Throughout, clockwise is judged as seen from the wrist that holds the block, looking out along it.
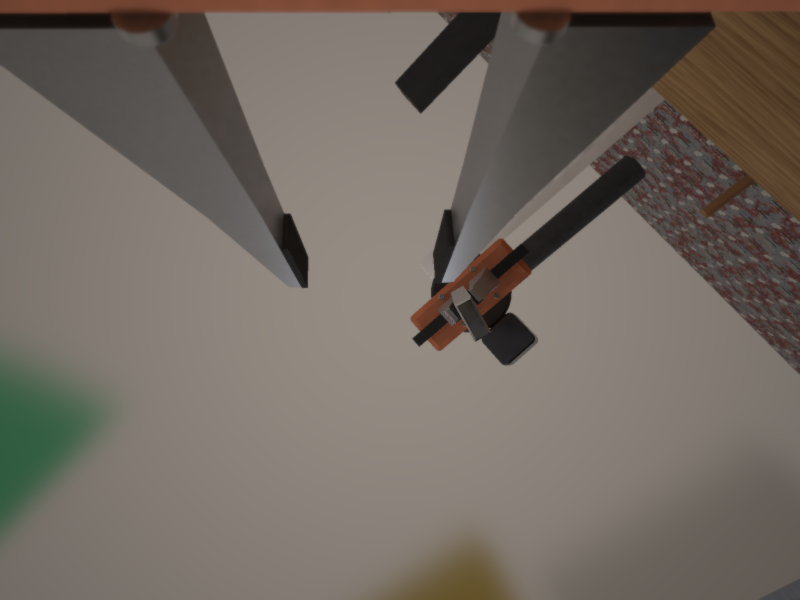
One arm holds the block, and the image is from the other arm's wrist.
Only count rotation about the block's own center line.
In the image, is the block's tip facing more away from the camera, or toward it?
toward
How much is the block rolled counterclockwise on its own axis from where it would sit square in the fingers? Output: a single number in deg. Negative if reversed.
13
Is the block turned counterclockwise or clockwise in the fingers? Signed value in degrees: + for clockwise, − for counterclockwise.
-13
